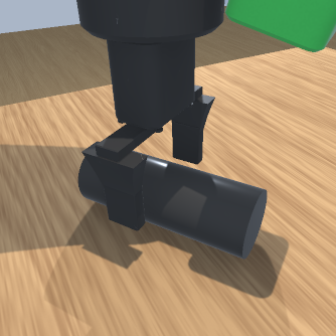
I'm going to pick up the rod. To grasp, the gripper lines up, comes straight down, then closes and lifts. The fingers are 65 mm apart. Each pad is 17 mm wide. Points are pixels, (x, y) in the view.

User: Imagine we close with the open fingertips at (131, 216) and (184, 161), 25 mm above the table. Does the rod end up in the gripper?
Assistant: Yes.
